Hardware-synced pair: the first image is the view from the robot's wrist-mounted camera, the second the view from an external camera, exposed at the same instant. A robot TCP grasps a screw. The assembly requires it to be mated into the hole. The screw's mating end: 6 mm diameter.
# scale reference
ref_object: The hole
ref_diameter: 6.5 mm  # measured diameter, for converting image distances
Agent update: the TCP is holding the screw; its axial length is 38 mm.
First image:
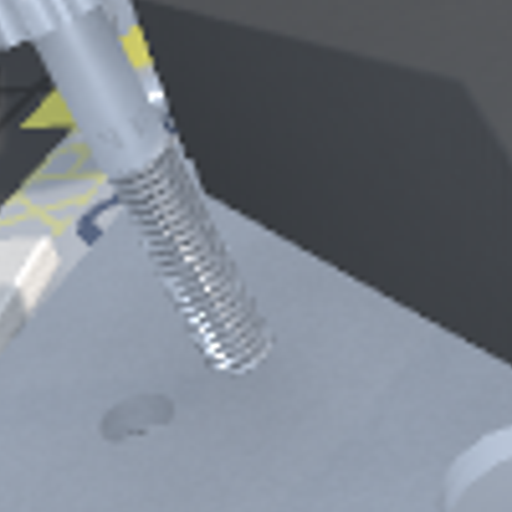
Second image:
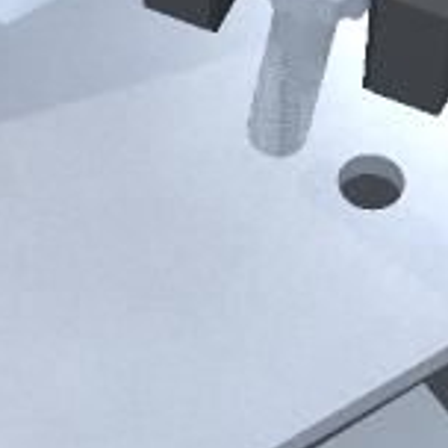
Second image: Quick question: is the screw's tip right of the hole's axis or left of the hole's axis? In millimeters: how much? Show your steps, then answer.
Tip at (276, 131), hole at (371, 181)
Gap along the axis ≈ 2.9 mm
Pushed straight in, it lands at (276, 148)
Its miss has a component of 97.2 px left
Scale that way ≈ 10.38 px/mm
Offset = 97.2 / 10.38 = 9.4 mm
=> Left, 9.4 mm
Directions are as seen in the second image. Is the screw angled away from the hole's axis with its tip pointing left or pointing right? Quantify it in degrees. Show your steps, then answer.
Tip at (276, 131)
20 mm back along its center line: (302, 29)
If it were straight, that would be at (282, 6)
The difference has a component of 21.6 px right
At about 11.11 px/mm, that's 21.6 / 11.11 = 1.9 mm
Its rear end leans asin(1.9 / 20) = 5° that way, so its tip points left
=> Left, 5°
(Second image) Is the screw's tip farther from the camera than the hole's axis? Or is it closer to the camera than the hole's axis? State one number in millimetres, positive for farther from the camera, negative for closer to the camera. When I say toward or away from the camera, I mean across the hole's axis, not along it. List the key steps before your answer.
The second image: tip at (276, 131), hole at (371, 181)
The first image: tip at (241, 354), hole at (136, 418)
Let g be the gap along the axis, d the offset away from the second image's camera, and s the offset to the right in the second image
s ≈ -9.4 mm
In the second image it looks 3.9 mm out along the axis: 0.55 g + 0.83 d + 0.03 s = 3.9
In the first image it looks 1.6 mm out along the axis: 0.82 g - 0.57 d - 0.1 s = 1.6
Solving: g = 2.9 mm, d = 3.1 mm
=> 3.1
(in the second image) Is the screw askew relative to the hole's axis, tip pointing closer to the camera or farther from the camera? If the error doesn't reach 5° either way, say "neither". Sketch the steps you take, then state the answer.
Tip at (276, 131)
20 mm back along its center line: (302, 29)
If it were straight, that would be at (282, 6)
The difference has a component of 20.4 px closer to the camera
At about 8.89 px/mm, that's 20.4 / 8.89 = 2.3 mm
Its rear end leans asin(2.3 / 20) = 7° that way, so its tip points farther from the camera
=> Farther
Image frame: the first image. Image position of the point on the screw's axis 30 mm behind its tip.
(77, 42)
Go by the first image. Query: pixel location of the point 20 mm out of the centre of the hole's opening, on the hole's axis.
(57, 221)
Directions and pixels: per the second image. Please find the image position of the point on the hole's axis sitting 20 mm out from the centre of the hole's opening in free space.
(382, 59)
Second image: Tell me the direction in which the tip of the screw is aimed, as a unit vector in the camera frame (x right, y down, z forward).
[-0.05, 0.45, 0.89]
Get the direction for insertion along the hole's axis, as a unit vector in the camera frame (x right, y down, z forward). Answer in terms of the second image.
[0.03, 0.56, 0.83]
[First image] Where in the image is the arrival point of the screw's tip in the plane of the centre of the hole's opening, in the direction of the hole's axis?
(250, 382)
